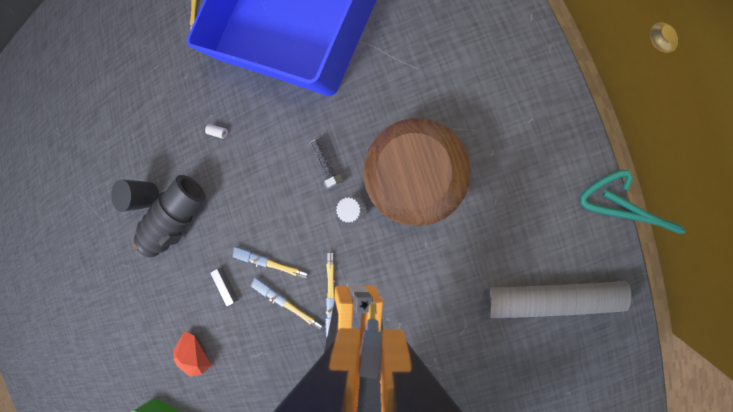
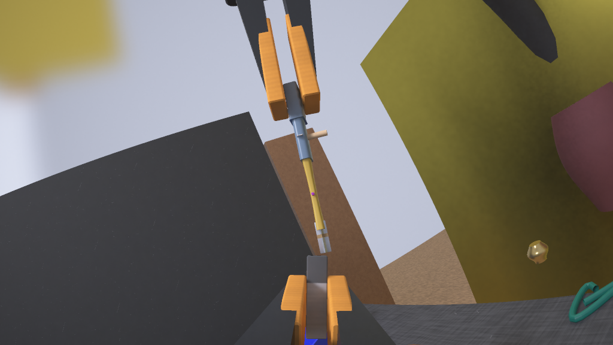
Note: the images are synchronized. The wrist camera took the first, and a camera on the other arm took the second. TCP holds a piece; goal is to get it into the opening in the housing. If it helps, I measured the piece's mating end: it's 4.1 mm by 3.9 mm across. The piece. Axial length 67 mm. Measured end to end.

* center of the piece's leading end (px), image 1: (372, 305)
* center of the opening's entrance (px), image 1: (364, 305)
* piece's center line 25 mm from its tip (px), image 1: (371, 321)
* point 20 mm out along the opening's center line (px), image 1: (374, 318)
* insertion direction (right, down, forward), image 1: [-0.19, -0.02, 0.98]
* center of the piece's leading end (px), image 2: (326, 252)
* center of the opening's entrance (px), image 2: (317, 255)
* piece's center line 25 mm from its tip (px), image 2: (312, 186)
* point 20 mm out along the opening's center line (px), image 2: (317, 201)
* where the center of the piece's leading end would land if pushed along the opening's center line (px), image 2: (326, 255)
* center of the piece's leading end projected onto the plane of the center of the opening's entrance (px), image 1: (371, 304)
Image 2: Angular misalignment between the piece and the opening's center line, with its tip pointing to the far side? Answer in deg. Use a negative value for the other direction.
-1
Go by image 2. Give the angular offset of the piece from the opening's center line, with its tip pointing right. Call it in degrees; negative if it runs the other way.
12
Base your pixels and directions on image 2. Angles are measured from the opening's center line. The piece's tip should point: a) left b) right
a
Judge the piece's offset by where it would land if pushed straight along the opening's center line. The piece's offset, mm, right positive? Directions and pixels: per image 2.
3.3 mm
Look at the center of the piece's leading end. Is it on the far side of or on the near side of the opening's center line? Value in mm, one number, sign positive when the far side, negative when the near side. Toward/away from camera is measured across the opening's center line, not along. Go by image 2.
0.2
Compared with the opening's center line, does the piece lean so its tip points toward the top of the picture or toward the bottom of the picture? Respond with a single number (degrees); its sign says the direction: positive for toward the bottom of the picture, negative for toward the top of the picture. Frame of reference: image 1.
1
